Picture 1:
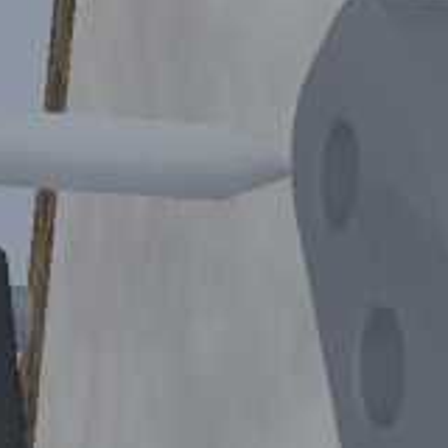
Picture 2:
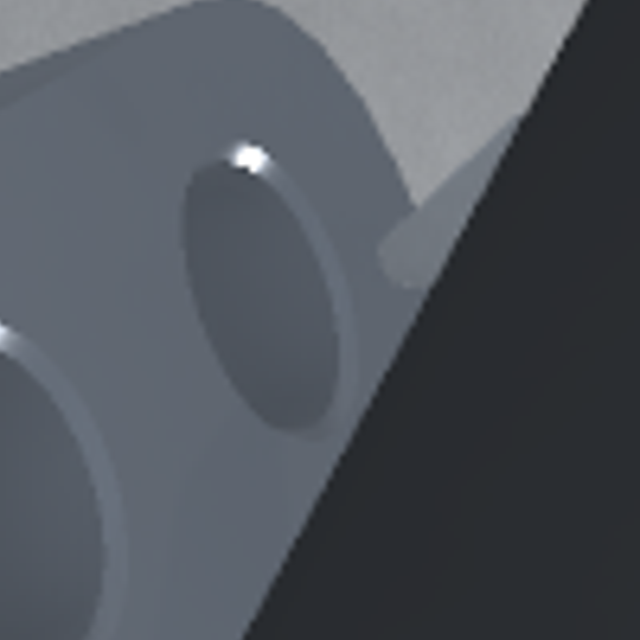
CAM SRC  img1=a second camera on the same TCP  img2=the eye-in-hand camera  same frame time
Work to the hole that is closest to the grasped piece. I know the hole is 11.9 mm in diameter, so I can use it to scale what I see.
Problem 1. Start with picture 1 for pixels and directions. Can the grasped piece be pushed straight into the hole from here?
Yes. It's lined up and straight, so slide it straight in.
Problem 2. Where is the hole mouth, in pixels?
(335, 175)
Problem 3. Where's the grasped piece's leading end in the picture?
(289, 168)
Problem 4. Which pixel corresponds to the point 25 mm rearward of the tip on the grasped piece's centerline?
(56, 151)
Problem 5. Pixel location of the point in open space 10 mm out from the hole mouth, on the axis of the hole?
(243, 168)
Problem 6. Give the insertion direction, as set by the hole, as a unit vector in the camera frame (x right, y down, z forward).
[1.00, 0.07, 0.06]
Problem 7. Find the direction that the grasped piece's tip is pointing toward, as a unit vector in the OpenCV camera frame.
[1.00, 0.07, 0.06]
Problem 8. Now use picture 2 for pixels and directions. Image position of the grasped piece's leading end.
(391, 262)
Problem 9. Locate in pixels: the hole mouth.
(273, 291)
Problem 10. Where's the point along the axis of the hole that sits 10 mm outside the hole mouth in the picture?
(490, 215)
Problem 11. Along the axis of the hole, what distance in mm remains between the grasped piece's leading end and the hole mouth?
5.2 mm
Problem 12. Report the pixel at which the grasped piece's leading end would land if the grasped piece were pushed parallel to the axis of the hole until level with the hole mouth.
(279, 302)
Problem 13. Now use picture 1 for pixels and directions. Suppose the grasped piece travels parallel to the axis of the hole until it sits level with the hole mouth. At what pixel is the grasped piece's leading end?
(337, 171)
